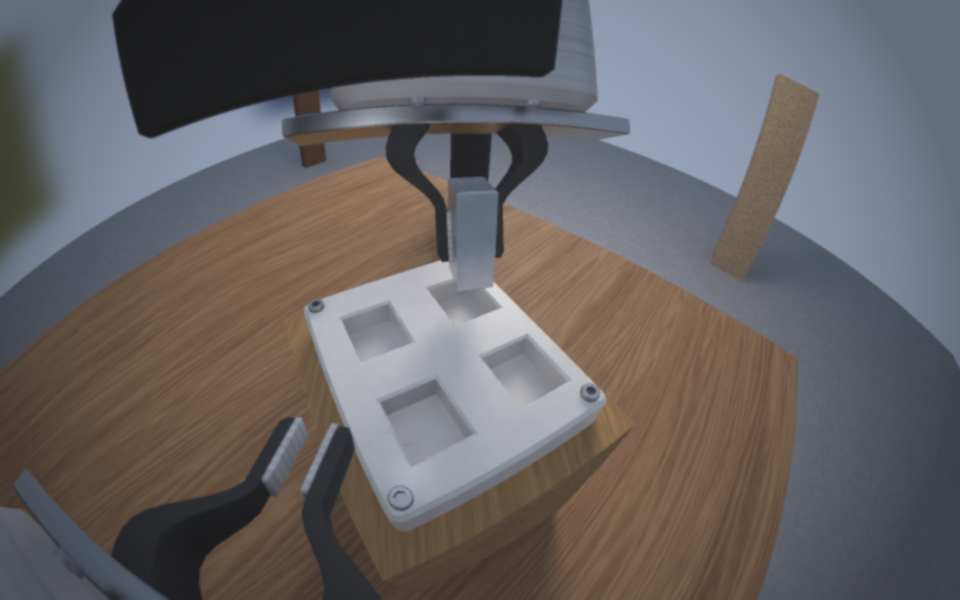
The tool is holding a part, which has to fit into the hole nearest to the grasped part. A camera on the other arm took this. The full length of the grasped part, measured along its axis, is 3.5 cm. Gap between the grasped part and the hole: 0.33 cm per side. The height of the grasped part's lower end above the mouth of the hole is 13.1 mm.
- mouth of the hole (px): (462, 297)
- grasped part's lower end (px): (470, 277)
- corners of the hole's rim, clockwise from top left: (427, 288), (468, 274), (499, 306), (455, 324)
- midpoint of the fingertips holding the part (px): (470, 258)
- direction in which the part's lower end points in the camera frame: [-0.02, 0.81, 0.59]
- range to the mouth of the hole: 13.9 cm
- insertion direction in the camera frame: [-0.06, 0.74, 0.67]
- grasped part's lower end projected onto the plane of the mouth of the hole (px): (468, 305)

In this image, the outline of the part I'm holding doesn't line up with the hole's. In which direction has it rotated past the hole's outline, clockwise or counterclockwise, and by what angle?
Clockwise, 19°.

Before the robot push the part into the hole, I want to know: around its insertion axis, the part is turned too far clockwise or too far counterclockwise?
Too far clockwise

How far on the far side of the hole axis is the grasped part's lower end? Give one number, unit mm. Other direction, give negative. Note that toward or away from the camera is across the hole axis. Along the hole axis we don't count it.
-4.3

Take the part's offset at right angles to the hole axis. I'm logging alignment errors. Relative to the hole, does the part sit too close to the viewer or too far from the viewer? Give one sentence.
It sits too close to the viewer.

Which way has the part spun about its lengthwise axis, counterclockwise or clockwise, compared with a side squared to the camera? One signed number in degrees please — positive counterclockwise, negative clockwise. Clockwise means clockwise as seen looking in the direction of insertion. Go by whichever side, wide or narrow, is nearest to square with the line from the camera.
13

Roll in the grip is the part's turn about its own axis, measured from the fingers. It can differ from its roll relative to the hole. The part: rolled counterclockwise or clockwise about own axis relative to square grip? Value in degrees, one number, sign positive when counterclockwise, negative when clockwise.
0

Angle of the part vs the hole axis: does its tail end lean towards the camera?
no

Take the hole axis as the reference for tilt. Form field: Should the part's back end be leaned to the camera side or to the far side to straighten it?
The back end should be leaned 6° to the camera side.

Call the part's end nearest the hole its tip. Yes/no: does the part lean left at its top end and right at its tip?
yes

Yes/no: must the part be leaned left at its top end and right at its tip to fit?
no
